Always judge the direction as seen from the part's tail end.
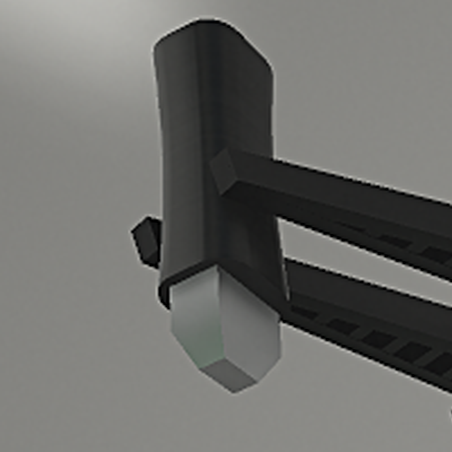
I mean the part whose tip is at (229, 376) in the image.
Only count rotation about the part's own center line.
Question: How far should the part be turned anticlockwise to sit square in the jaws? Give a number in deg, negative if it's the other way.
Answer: -13.3
